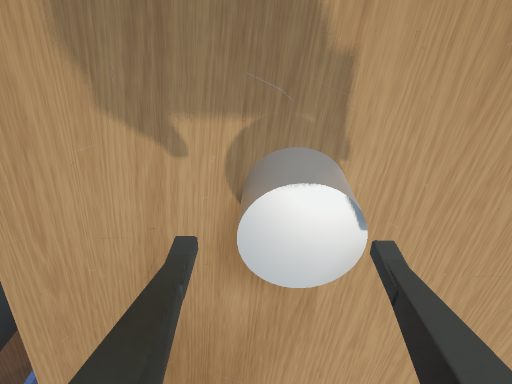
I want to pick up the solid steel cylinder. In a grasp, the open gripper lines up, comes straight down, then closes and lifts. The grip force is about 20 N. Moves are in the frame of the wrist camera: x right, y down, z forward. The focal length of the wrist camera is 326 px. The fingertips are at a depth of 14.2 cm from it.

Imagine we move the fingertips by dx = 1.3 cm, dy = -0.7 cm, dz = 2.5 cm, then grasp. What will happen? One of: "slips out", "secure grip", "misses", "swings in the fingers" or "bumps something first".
secure grip

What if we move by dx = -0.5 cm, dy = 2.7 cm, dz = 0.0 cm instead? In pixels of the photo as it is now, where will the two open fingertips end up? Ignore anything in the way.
(186, 304) and (359, 309)

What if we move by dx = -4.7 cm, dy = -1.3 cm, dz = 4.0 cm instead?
(127, 209) and (261, 212)

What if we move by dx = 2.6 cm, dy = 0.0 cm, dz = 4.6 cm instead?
(256, 230) and (386, 233)

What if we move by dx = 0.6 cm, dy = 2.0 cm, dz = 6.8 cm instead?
(225, 257) and (341, 259)

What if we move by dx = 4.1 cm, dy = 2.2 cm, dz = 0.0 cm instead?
(292, 294) and (465, 298)

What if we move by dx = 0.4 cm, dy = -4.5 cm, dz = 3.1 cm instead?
(215, 150) and (357, 152)

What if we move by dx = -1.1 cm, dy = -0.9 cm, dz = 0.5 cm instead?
(175, 222) and (342, 225)
